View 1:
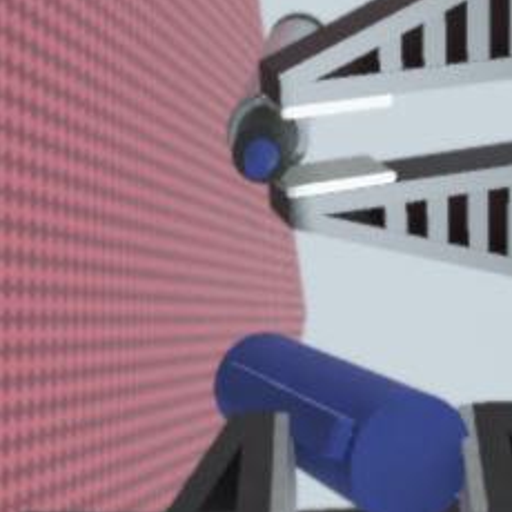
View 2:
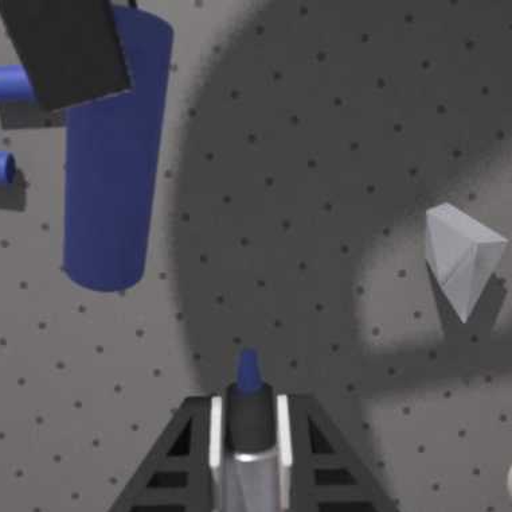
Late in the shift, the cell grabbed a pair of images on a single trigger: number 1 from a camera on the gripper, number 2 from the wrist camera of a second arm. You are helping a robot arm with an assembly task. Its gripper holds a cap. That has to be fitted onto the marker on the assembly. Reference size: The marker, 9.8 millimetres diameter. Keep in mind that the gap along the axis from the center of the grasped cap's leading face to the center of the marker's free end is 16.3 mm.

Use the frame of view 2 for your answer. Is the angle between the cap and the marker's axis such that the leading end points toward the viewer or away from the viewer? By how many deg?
Away, 29°
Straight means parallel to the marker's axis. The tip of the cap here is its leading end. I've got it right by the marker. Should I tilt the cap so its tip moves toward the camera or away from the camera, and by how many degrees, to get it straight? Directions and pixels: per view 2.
Tip toward the camera, 29°
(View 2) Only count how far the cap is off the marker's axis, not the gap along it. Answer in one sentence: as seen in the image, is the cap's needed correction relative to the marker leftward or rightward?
Its needed correction is rightward.
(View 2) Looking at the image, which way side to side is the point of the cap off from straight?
Left
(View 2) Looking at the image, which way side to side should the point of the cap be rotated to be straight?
Right
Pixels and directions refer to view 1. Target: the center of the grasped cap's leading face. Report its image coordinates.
[262, 383]
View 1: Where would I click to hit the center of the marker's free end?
[256, 169]
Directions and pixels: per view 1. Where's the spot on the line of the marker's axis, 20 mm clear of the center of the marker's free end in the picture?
[240, 215]
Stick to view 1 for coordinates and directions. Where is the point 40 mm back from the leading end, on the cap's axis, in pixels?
[399, 453]
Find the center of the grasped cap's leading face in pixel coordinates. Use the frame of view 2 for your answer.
[104, 267]
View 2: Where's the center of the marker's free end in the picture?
[248, 350]
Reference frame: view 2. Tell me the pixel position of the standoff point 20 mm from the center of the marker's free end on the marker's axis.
[246, 242]
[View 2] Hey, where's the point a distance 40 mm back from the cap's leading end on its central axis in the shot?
[120, 46]
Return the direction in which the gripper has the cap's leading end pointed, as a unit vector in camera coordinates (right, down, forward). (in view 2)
[-0.19, 0.72, 0.67]
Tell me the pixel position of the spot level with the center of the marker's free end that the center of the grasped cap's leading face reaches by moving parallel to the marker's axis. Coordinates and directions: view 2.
[110, 354]
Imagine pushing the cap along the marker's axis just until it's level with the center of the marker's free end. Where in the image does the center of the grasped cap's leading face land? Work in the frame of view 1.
[273, 334]
